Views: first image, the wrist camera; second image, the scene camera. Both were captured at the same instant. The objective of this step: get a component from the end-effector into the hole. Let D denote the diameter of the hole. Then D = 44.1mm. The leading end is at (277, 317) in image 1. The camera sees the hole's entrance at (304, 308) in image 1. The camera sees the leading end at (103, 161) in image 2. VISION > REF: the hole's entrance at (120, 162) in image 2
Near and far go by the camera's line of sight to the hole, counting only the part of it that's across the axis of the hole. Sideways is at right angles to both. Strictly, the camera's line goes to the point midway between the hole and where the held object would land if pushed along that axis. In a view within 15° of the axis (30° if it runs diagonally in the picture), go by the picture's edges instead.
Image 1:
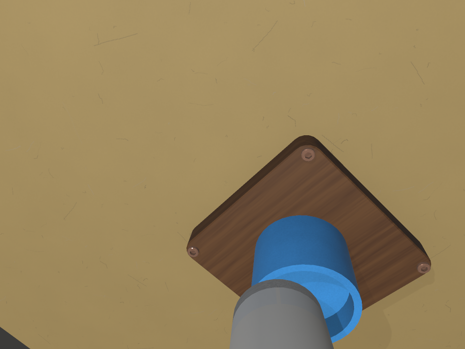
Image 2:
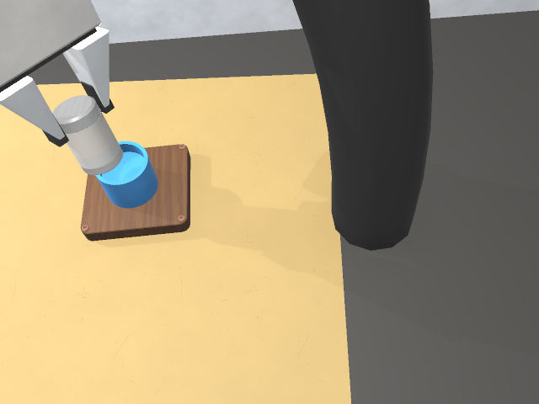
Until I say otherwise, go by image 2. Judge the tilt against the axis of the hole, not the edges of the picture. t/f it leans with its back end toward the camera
false
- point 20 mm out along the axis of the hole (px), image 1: (307, 344)
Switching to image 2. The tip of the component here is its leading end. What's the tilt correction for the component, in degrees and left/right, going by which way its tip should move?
1.9° left
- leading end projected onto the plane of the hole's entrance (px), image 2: (107, 168)
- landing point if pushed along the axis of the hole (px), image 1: (277, 299)
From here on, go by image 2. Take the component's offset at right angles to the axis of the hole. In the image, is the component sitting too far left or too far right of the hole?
Left
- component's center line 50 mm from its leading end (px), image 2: (78, 118)
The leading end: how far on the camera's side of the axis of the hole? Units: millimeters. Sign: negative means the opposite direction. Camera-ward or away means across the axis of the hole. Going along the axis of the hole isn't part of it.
0
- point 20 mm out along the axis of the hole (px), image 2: (114, 149)
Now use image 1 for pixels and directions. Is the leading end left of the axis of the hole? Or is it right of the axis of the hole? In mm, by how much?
left, 12 mm
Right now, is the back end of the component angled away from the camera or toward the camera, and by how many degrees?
Toward the camera, 14.3 degrees
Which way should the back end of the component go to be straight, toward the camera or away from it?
Away from the camera, by 14.3°.
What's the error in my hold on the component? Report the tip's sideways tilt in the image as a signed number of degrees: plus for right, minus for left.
-4.0°
